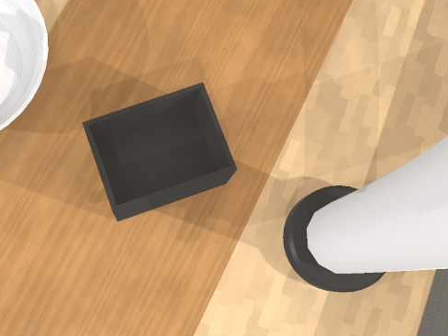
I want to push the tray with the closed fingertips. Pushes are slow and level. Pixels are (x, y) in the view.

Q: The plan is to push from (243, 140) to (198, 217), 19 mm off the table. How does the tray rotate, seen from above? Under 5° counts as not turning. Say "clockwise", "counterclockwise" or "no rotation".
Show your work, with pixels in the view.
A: In the view, it goes mostly down.
The center of mass is at (158, 156).
The push's line passes right of the center of mass.
Pushing down, right of the center of mass, turns it clockwise.
Answer: clockwise
